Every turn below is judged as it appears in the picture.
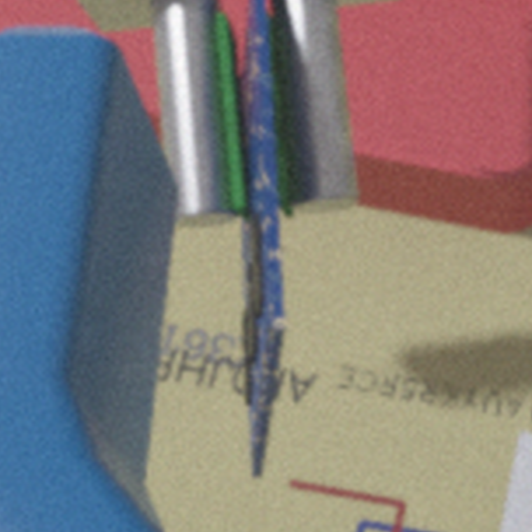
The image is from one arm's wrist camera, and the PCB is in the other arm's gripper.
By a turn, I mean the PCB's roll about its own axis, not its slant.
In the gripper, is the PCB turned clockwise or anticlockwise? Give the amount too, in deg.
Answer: 12° clockwise
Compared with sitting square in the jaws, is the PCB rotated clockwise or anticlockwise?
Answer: clockwise
